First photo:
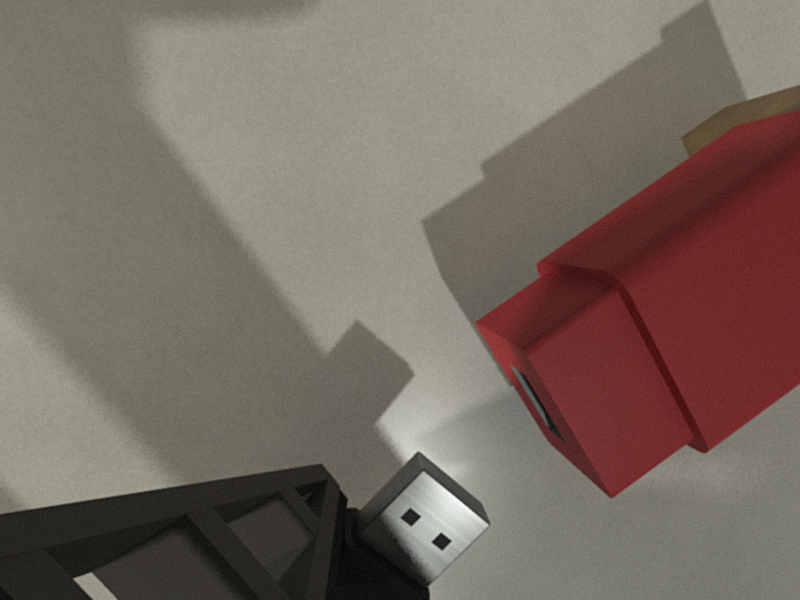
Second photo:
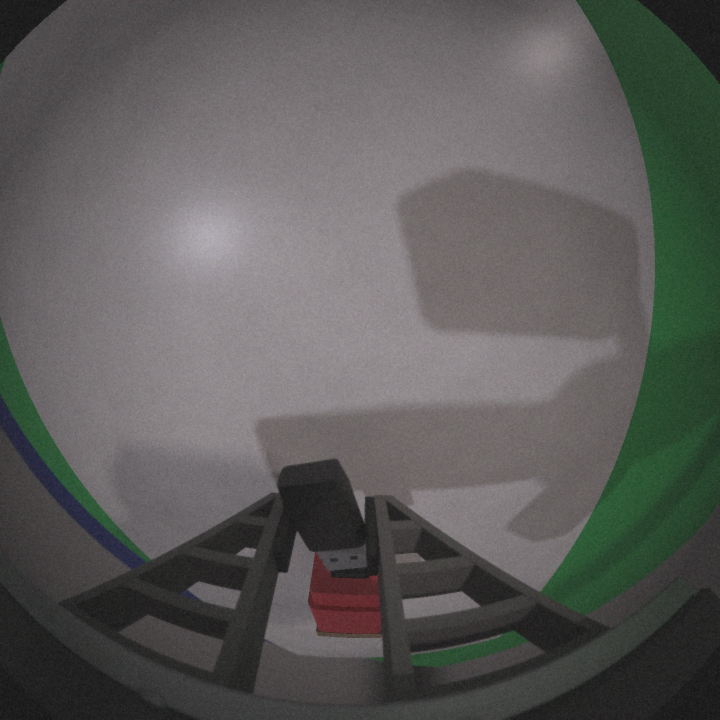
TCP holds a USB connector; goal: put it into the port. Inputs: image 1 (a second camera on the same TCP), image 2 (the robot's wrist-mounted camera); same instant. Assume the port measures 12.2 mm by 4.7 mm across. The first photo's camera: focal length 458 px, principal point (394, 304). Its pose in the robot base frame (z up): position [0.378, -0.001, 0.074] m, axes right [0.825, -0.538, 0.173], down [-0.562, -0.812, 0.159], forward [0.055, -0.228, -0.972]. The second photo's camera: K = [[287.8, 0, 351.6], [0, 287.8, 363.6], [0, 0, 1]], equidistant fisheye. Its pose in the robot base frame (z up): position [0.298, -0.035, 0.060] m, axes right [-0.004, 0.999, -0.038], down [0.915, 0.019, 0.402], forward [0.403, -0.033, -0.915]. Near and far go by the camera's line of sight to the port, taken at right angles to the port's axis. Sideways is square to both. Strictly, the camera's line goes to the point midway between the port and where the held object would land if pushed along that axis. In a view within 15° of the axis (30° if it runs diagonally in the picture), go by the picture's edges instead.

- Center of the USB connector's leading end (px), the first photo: (454, 486)
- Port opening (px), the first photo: (537, 403)
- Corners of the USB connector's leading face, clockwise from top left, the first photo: (418, 449), (482, 503), (492, 525), (423, 468)
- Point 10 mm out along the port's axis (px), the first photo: (478, 446)
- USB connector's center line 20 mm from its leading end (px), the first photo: (348, 593)
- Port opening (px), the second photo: (350, 572)
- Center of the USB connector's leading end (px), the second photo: (349, 562)
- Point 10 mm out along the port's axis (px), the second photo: (350, 558)
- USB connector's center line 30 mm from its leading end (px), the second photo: (314, 489)
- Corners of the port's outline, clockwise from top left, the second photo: (331, 565), (369, 566), (369, 578), (330, 577)
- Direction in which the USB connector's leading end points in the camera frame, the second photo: [0.24, 0.92, 0.30]
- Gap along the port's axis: 15.5 mm
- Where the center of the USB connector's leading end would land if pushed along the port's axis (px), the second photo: (349, 583)
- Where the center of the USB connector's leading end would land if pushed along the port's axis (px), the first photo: (553, 416)
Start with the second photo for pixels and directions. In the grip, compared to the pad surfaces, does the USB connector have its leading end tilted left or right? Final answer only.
Right
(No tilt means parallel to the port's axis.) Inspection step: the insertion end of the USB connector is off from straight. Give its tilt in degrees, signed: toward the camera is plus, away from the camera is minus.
5.7°
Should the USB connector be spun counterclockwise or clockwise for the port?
Clockwise
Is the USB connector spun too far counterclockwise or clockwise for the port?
Counterclockwise
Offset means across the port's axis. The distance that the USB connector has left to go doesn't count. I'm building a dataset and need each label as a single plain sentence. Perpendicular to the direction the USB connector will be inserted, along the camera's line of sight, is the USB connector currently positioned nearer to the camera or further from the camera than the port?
It is positioned nearer to the camera.
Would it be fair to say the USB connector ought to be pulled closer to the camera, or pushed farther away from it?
pushed
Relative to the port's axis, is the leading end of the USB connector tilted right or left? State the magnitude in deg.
Right, 13.9 deg
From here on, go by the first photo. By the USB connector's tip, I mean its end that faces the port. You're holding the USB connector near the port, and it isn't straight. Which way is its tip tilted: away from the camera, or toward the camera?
toward
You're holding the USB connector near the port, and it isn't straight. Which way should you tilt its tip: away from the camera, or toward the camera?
away
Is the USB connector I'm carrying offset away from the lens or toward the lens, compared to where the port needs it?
It's offset toward the lens.
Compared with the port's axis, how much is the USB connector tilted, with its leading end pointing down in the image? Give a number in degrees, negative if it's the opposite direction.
-9.0
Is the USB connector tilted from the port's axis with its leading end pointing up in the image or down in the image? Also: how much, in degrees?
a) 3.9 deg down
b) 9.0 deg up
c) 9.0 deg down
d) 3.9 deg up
b
